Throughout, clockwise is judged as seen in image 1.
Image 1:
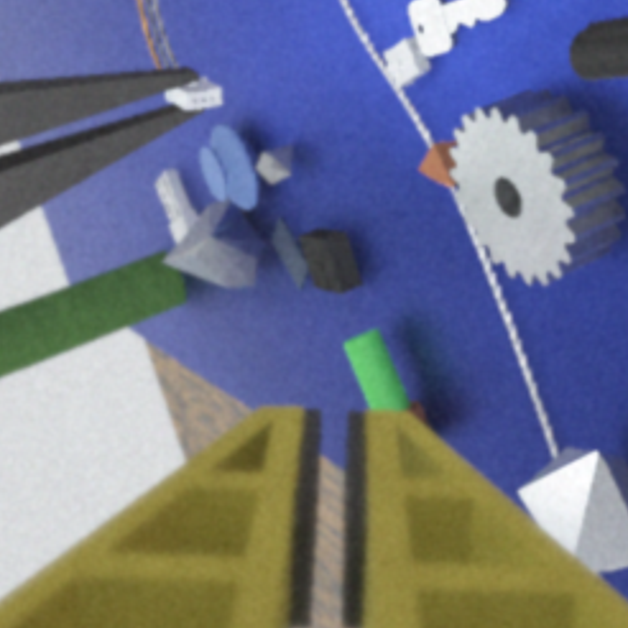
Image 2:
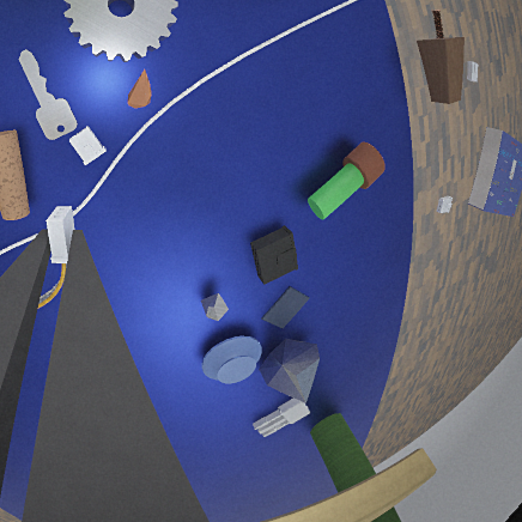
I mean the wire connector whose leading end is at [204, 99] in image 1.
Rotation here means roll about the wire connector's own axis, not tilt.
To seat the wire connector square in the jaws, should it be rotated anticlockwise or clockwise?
anticlockwise

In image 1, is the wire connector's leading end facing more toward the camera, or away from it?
toward
